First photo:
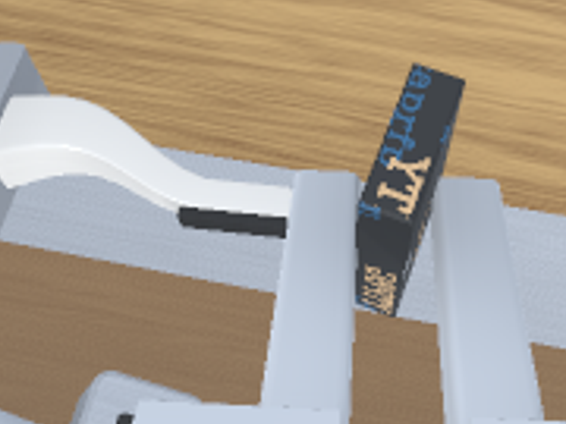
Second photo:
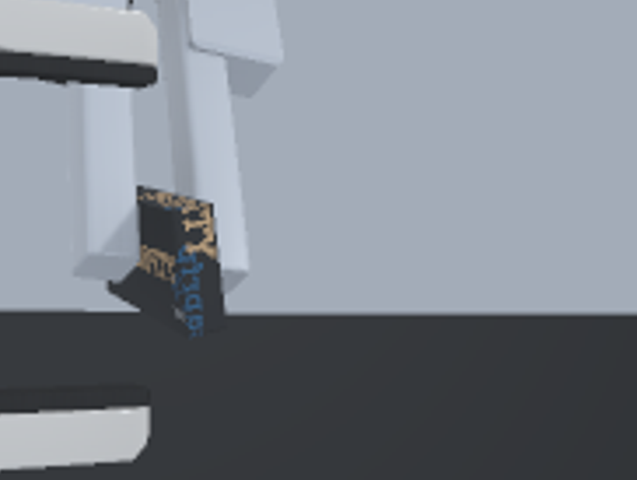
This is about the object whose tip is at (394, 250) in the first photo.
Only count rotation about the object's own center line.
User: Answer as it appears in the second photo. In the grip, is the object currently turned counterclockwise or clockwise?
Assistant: Counterclockwise
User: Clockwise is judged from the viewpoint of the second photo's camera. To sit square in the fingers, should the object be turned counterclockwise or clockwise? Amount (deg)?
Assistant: 18° clockwise
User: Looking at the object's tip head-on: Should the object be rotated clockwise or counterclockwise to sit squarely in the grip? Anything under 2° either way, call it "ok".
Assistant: Clockwise
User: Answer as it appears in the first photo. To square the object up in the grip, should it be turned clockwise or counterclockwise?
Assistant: Counterclockwise
